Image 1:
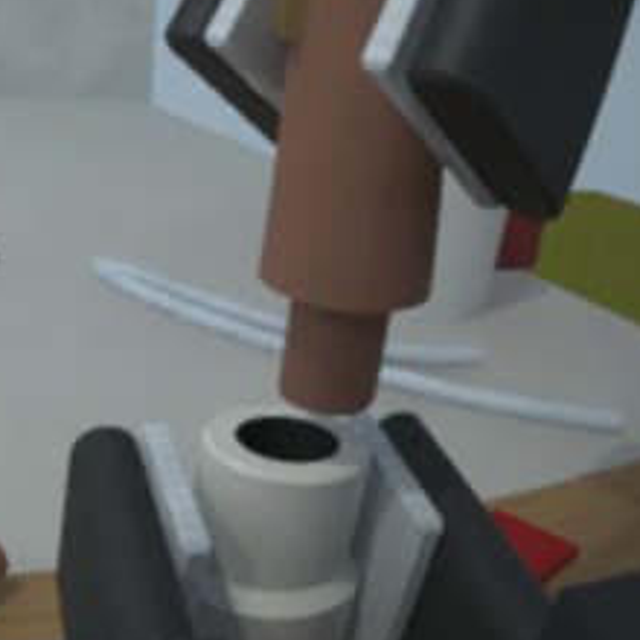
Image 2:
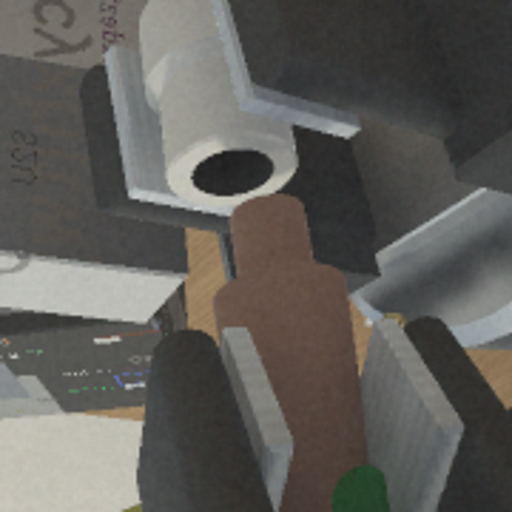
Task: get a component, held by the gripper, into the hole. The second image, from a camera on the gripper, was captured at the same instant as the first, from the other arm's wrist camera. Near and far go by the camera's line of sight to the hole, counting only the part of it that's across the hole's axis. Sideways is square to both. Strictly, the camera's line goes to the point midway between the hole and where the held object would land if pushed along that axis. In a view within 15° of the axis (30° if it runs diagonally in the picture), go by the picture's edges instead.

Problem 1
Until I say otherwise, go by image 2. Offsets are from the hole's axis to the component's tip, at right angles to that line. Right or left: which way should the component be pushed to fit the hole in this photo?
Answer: It should be pushed to the left.
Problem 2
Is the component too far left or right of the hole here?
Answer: right
